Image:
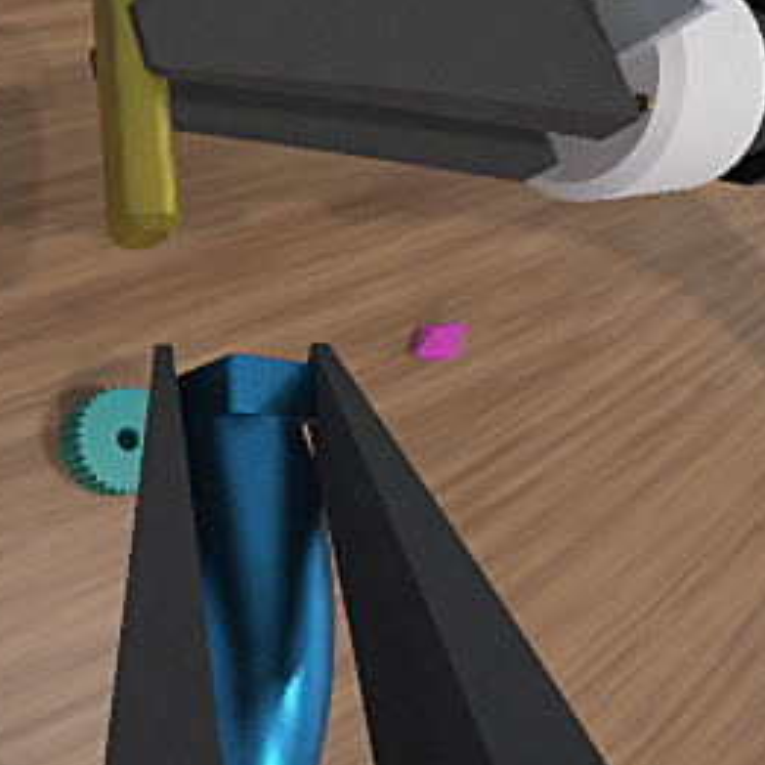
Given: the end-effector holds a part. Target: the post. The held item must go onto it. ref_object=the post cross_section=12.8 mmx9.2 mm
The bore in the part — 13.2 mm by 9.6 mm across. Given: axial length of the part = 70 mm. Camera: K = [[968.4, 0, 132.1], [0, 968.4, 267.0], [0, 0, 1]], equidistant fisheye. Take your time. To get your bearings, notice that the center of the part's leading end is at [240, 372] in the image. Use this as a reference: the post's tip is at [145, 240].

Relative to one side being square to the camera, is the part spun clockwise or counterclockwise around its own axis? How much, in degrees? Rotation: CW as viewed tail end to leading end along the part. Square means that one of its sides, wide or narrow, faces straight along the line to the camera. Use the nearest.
35 degrees clockwise
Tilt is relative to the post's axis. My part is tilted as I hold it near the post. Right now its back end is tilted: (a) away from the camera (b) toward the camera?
b
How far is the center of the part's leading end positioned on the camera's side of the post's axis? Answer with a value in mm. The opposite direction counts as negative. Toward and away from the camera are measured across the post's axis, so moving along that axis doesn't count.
-28.5
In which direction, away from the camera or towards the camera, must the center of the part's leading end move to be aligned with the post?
towards
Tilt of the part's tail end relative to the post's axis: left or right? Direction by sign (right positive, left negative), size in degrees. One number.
-4
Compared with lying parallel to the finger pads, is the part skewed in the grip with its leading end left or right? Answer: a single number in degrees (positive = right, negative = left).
0
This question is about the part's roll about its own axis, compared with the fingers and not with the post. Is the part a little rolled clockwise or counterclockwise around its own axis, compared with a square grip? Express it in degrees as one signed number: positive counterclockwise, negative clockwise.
-27
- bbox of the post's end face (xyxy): [121, 229, 168, 250]
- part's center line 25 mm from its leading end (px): [244, 521]
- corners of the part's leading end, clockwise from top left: [161, 380], [231, 351], [321, 364], [247, 390]
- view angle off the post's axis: 70 degrees
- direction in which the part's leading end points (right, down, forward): [0.00, -0.94, 0.34]
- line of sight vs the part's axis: 76 degrees
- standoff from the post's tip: 14.7 mm
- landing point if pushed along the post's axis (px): [231, 289]
